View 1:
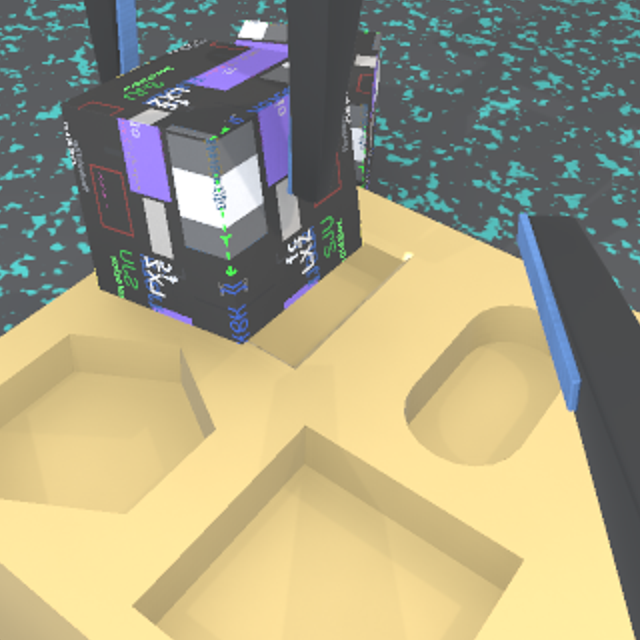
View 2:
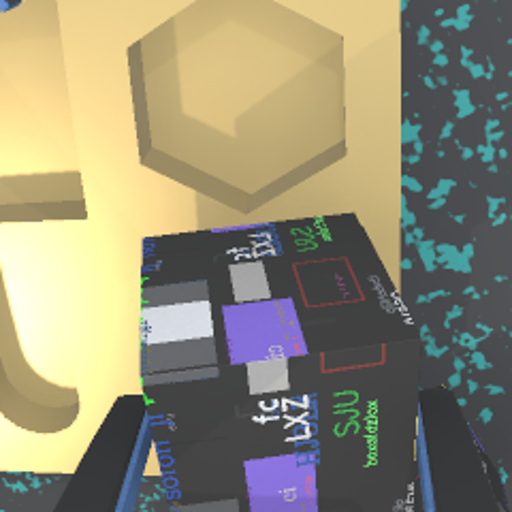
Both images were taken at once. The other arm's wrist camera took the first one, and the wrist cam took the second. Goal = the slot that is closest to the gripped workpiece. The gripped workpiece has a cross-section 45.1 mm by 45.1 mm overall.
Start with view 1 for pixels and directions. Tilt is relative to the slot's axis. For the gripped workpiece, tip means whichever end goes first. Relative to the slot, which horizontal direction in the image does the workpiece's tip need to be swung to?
Left

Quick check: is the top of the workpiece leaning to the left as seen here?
Yes.

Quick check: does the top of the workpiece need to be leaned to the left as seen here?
No.

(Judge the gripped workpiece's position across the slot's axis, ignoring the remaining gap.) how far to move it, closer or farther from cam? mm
farther, 10.6 mm

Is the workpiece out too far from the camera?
No

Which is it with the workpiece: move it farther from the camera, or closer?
Move it farther from the camera, 10.6 mm.

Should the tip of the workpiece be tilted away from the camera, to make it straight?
Yes

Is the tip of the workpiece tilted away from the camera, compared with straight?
No

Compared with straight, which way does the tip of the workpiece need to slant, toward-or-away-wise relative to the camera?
Away from the camera

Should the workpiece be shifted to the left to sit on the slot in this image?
No
